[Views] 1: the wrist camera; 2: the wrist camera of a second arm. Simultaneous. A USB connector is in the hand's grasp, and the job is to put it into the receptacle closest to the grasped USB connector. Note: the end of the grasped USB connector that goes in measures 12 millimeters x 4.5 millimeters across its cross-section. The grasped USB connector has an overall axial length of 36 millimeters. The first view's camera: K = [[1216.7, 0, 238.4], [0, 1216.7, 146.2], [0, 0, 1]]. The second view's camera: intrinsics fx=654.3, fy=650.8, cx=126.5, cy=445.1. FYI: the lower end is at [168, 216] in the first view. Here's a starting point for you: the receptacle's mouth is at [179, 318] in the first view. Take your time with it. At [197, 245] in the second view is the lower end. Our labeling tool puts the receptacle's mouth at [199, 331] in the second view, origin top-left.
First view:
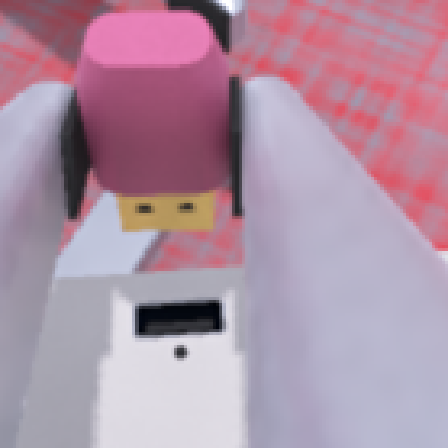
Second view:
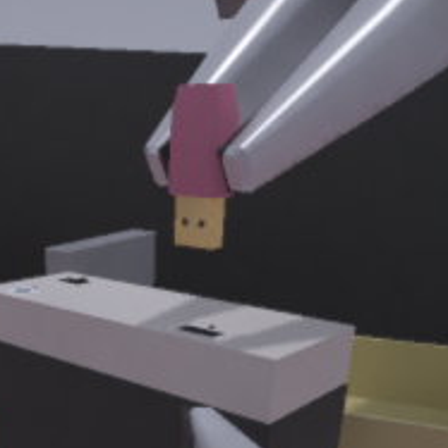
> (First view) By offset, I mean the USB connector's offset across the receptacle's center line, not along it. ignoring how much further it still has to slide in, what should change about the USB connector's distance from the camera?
make it closer
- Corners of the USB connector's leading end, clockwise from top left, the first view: [123, 203], [214, 201], [214, 230], [122, 232]
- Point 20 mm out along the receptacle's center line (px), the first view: [171, 248]
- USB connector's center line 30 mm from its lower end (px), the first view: [152, 73]
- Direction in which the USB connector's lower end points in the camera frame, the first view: [0.01, 0.58, 0.82]
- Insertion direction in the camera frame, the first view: [0.01, 0.58, 0.82]
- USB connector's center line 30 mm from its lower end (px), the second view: [204, 113]
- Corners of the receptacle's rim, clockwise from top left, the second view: [175, 328], [187, 325], [224, 333], [213, 337]
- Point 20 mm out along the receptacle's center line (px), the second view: [204, 255]
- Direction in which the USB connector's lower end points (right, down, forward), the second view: [-0.01, 0.90, 0.43]
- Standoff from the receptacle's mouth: 22.9 mm
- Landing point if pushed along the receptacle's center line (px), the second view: [193, 333]
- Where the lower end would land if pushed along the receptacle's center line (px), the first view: [178, 299]
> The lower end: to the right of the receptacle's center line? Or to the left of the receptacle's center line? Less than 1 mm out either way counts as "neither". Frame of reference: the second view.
Left
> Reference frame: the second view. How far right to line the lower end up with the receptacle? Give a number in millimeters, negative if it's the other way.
1.8
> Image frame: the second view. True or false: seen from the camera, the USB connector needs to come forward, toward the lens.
False
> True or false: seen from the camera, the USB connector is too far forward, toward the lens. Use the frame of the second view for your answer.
True
